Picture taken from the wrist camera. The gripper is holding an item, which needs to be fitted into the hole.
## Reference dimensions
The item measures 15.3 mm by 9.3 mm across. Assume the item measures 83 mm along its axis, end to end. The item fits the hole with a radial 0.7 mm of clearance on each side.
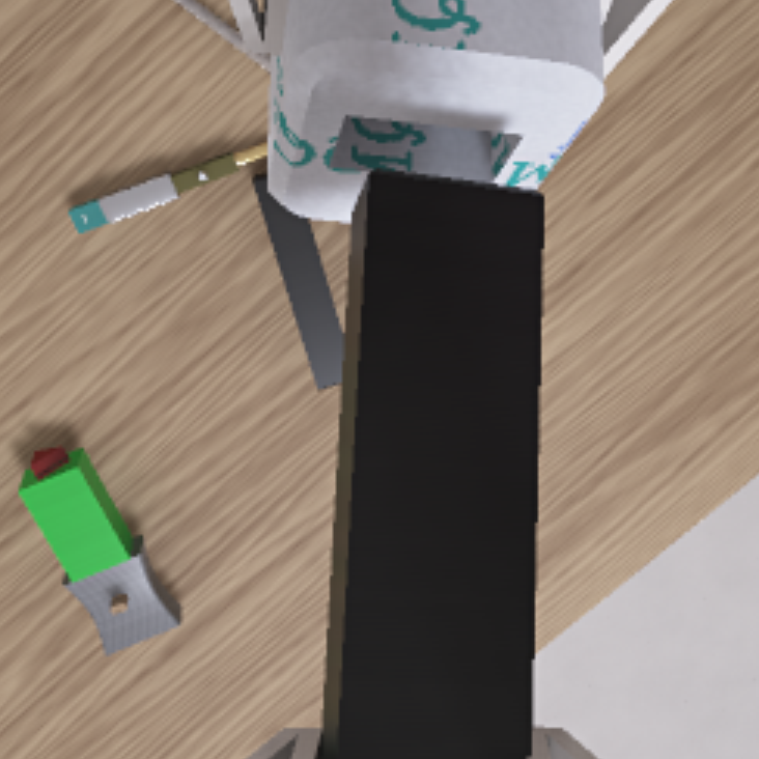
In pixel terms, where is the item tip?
(445, 195)

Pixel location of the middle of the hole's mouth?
(423, 151)

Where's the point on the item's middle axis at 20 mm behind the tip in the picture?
(436, 417)

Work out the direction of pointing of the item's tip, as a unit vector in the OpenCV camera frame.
[0.04, -0.98, 0.20]

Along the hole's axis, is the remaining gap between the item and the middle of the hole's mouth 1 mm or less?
no

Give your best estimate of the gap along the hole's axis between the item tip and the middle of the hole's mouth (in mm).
7

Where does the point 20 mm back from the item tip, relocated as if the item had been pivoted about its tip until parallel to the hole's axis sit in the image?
(447, 415)

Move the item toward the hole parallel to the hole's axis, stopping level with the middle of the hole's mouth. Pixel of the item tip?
(445, 123)

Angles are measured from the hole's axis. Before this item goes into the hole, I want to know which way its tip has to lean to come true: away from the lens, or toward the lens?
Away from the lens

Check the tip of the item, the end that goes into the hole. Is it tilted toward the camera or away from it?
Toward the camera

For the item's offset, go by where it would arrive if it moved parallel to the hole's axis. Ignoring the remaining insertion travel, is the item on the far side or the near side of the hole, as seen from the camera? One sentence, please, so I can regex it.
It is on the near side.

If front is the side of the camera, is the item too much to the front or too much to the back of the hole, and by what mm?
Too much to the front, 6 mm.

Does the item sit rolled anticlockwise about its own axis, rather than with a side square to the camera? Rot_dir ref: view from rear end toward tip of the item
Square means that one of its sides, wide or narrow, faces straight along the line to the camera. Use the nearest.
no
